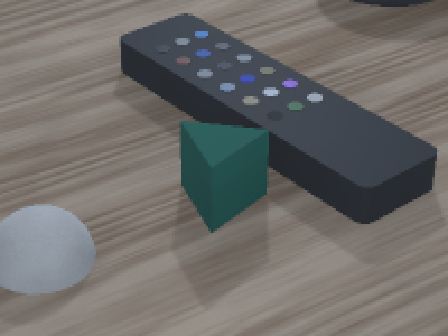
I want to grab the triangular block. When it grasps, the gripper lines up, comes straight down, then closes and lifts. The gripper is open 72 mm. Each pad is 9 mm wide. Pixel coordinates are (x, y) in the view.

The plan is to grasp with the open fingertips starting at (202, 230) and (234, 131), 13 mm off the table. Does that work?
Yes
